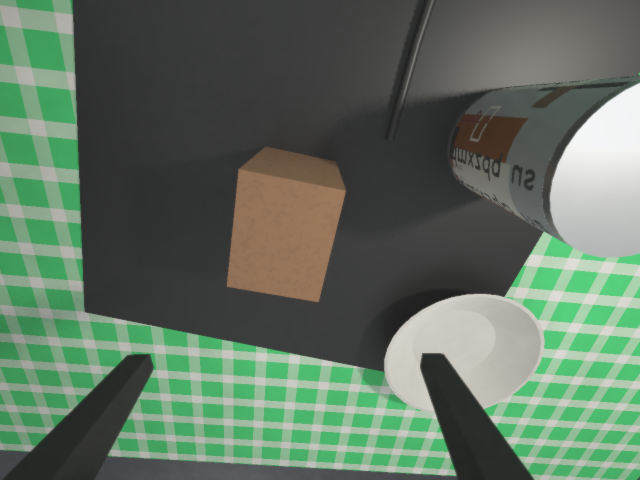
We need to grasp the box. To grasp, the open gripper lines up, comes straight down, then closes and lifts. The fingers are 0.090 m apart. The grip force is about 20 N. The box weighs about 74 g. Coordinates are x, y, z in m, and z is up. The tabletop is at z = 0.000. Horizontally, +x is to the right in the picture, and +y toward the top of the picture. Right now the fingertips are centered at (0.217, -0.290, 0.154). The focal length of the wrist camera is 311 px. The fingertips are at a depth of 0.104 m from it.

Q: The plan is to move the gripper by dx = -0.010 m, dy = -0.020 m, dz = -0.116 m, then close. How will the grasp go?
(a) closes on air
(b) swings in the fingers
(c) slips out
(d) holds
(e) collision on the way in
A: d
